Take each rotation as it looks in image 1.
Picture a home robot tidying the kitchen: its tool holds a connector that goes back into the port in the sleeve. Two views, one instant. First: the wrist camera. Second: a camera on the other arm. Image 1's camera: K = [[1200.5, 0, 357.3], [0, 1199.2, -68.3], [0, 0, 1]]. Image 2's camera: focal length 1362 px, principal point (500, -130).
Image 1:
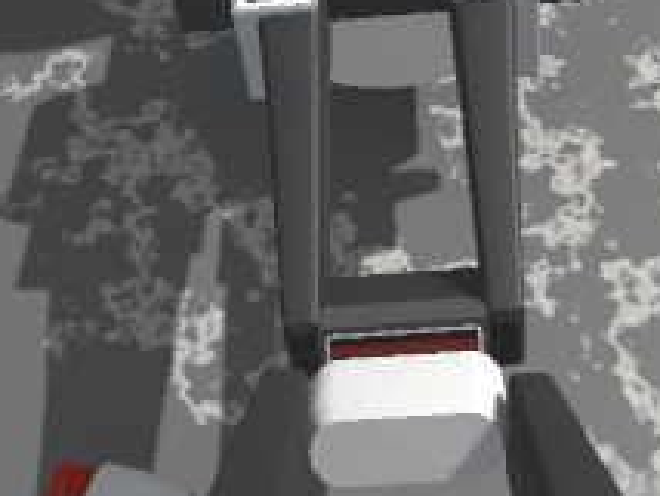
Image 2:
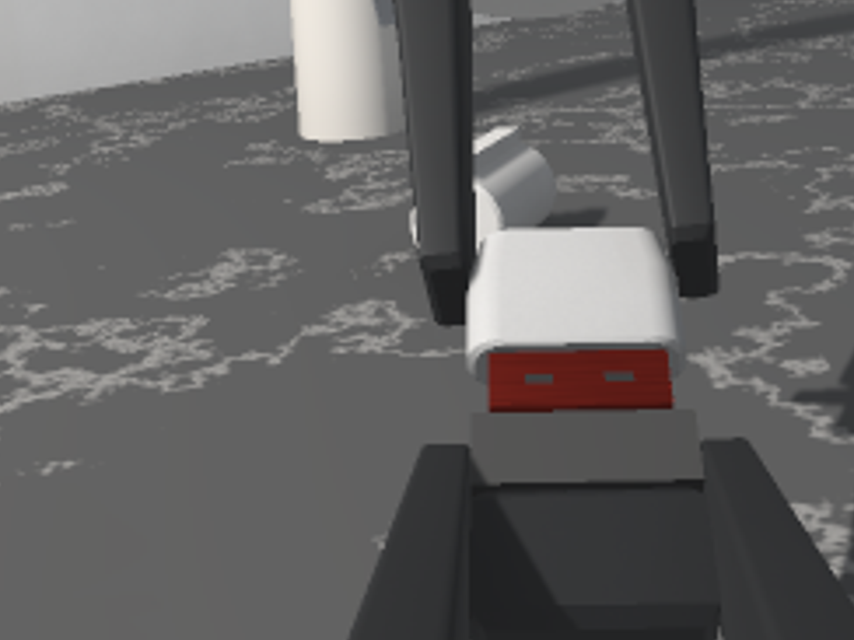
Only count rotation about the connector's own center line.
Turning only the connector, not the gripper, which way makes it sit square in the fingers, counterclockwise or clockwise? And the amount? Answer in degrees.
Clockwise, 6°

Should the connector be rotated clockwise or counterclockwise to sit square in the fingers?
Clockwise
